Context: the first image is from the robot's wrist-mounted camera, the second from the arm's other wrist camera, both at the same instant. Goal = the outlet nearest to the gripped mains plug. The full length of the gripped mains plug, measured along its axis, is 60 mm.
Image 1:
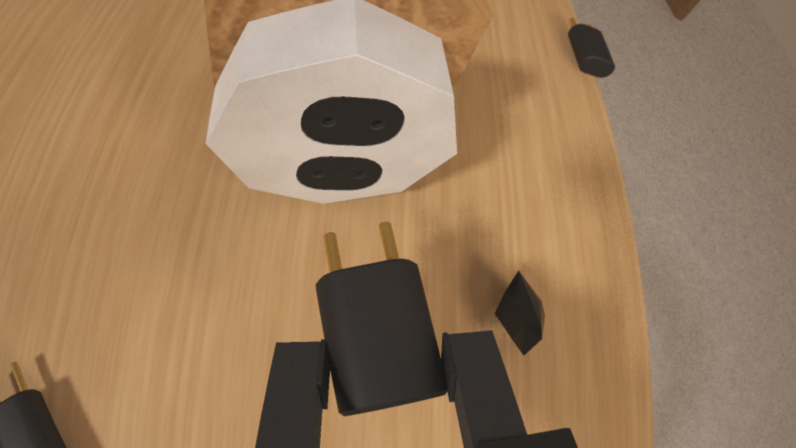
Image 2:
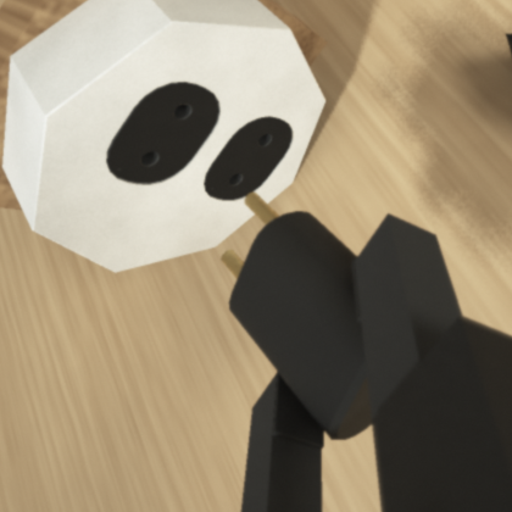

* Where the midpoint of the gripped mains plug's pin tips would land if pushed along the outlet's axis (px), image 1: (351, 126)
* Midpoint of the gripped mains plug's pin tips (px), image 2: (238, 226)
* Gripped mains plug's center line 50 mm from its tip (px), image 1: (388, 376)
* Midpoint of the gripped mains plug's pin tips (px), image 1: (357, 229)
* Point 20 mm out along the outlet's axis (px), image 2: (195, 175)
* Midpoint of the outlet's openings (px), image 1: (352, 123)
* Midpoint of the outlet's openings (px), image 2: (166, 135)

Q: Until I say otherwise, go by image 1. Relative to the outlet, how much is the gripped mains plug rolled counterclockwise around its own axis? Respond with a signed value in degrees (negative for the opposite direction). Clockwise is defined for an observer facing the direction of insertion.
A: 13

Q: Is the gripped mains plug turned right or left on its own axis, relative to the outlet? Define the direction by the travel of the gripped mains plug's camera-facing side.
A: Left
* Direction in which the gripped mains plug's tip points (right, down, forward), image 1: [-0.22, -0.89, 0.40]

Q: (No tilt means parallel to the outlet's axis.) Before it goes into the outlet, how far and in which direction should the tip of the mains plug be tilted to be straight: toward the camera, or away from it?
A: 2° toward the camera
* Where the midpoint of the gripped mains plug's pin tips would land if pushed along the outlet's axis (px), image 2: (170, 137)

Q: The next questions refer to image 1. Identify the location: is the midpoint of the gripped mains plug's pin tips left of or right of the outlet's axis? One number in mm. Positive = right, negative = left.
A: -0.4

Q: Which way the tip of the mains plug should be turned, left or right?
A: It should be turned to the right.
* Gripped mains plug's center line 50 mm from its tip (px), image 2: (354, 353)
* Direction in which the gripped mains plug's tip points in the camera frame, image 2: [-0.64, -0.50, 0.58]

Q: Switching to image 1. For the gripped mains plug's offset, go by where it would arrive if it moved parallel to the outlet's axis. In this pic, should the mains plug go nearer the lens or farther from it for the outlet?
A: Nearer

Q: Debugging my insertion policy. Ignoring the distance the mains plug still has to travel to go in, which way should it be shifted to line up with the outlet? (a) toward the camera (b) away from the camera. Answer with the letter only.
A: a
